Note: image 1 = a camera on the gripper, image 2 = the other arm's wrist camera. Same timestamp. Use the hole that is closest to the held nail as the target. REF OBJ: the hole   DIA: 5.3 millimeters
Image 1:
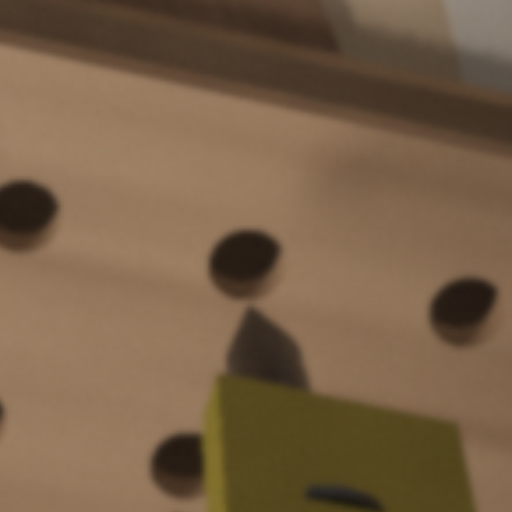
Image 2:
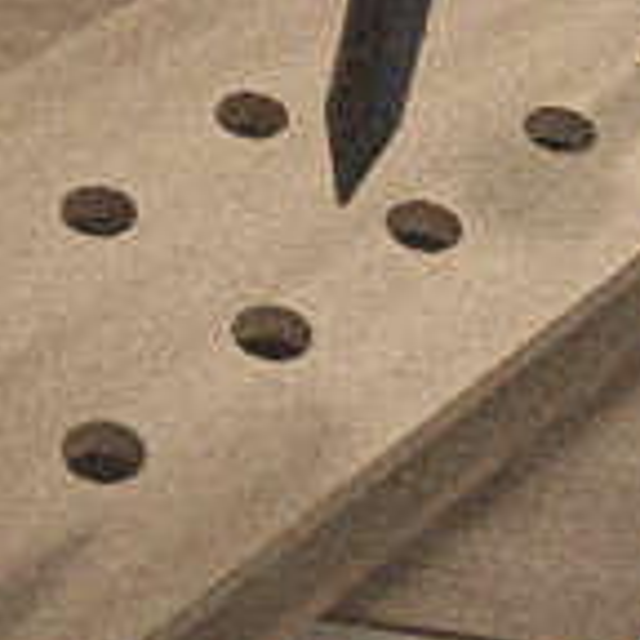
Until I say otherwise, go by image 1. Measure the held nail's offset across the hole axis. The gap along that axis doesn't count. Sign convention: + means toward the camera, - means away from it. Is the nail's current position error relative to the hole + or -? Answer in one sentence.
The error is +.
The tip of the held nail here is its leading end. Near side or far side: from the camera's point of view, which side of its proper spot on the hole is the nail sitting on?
Near side
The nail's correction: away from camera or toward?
Away from the camera.
